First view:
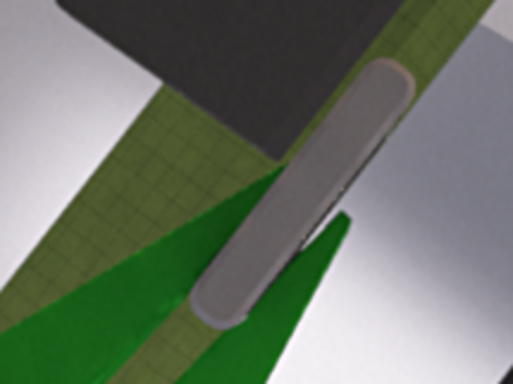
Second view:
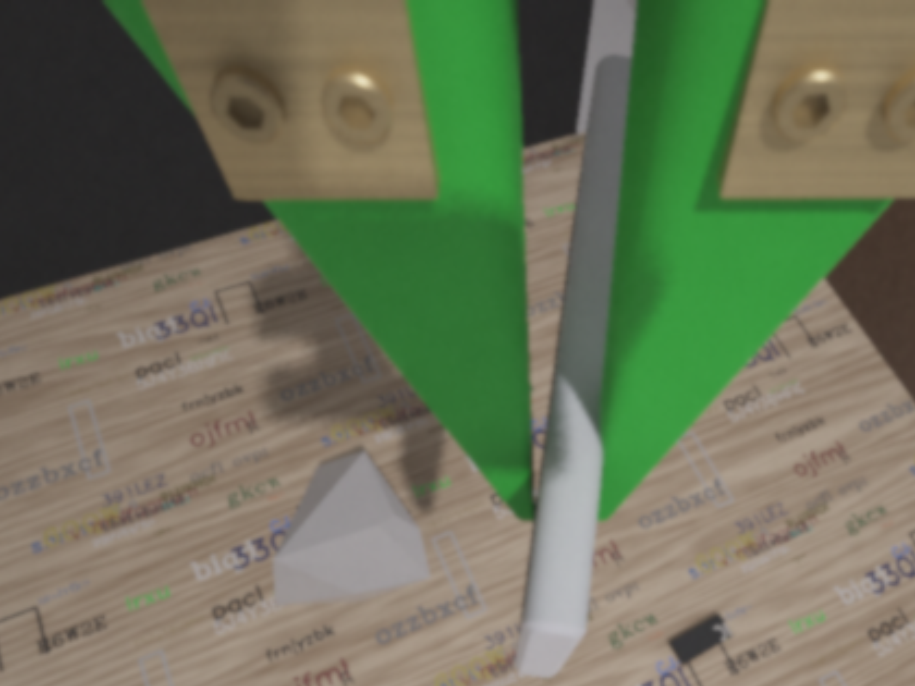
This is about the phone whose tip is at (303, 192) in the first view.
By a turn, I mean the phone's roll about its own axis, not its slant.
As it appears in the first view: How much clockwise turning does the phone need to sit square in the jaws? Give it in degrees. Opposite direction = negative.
5
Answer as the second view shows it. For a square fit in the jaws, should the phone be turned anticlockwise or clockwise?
anticlockwise
